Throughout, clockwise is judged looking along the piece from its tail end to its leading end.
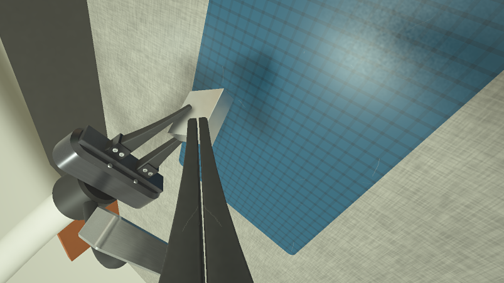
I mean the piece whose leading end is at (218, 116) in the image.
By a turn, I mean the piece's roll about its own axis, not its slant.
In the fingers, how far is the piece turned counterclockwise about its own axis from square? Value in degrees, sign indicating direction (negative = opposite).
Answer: -7
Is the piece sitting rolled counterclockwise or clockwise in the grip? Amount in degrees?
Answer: Clockwise, 7 degrees
